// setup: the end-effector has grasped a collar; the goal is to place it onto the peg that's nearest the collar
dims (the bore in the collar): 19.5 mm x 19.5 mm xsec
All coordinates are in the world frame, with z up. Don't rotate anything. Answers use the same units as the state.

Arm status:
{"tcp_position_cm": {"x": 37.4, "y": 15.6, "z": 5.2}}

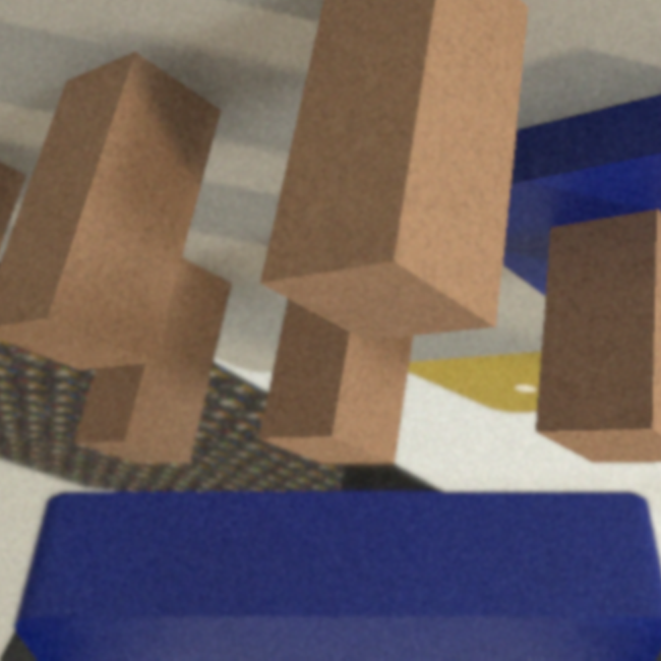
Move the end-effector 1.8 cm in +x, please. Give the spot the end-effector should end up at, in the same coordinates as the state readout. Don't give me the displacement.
{"x": 39.2, "y": 15.6, "z": 5.2}
